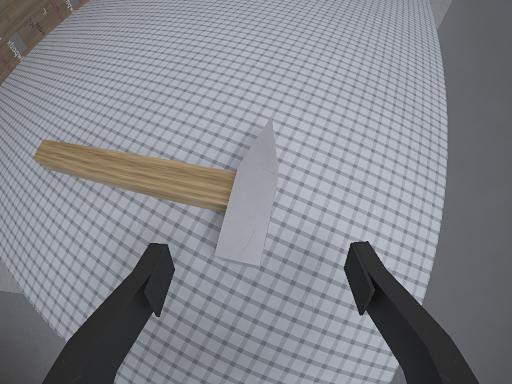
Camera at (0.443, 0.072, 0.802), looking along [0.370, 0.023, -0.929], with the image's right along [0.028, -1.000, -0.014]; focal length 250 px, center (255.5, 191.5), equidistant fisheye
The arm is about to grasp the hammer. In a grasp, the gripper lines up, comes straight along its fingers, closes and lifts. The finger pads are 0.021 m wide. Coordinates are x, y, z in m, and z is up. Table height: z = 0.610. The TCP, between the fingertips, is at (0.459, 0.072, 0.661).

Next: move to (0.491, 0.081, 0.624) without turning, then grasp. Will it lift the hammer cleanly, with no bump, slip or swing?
Yes
